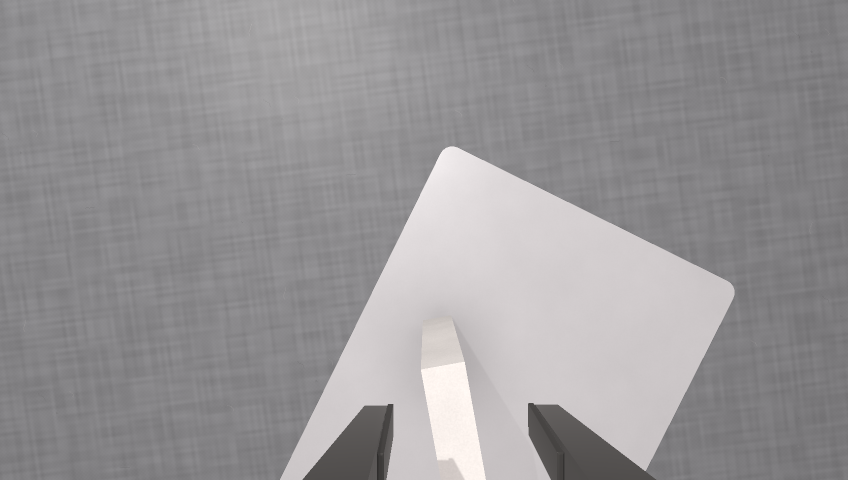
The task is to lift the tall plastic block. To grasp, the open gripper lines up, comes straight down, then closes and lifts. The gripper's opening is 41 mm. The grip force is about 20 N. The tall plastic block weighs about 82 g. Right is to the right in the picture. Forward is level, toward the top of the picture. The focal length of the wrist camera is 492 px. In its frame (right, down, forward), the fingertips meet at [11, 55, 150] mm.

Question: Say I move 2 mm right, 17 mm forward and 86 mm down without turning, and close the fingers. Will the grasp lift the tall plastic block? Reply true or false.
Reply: false

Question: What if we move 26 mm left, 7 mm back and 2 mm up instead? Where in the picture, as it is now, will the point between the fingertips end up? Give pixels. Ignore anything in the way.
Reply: [376, 445]
